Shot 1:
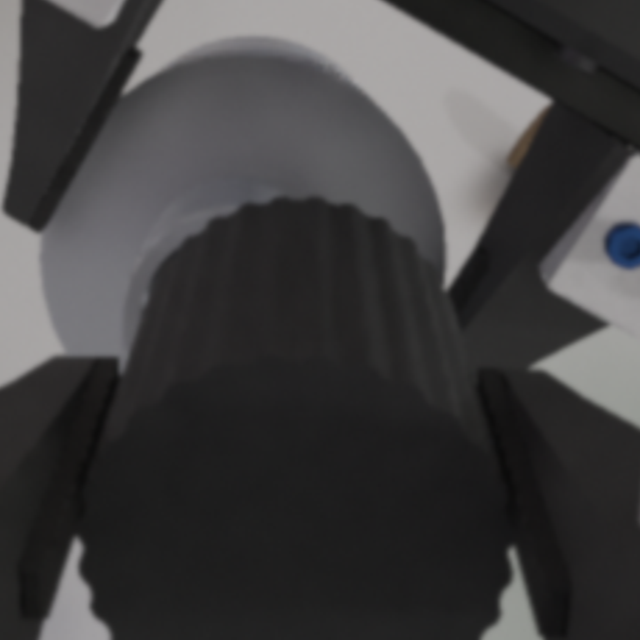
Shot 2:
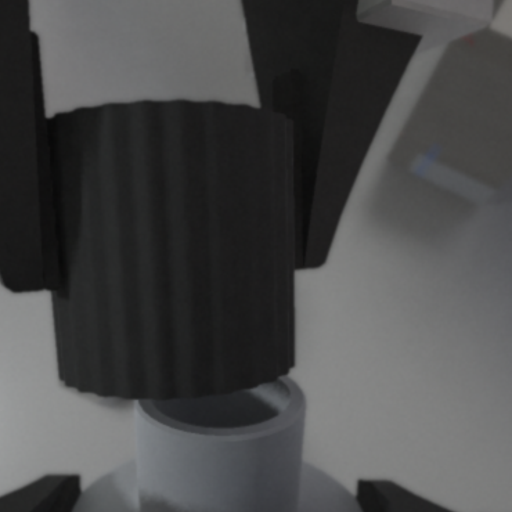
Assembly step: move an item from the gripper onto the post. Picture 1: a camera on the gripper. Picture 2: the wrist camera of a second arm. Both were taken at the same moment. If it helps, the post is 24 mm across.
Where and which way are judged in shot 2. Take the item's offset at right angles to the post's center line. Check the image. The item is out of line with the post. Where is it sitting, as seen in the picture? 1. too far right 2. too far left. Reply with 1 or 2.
2

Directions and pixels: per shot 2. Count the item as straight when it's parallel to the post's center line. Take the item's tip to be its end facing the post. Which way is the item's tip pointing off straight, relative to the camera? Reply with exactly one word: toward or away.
toward

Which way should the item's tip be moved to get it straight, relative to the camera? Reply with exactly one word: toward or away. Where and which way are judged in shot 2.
away

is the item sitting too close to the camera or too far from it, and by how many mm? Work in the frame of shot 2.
too close to the camera, 2.7 mm

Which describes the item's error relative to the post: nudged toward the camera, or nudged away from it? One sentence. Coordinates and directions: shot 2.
It's nudged toward the camera.

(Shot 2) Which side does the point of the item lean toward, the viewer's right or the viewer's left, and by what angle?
The viewer's right, 3°

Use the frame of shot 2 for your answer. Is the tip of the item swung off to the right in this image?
Yes.
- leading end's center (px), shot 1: (298, 343)
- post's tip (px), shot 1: (236, 322)
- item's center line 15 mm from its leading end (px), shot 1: (296, 434)
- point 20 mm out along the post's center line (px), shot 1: (227, 401)
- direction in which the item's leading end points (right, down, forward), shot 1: [0.03, -0.23, 0.97]
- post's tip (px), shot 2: (220, 391)
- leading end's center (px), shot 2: (179, 362)
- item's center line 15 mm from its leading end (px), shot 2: (173, 247)
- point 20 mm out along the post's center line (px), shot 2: (222, 250)
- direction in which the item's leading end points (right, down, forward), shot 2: [0.04, 0.99, 0.17]
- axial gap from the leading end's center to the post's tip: 5.6 mm
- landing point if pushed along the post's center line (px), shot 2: (179, 400)
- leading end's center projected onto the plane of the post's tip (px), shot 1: (297, 324)
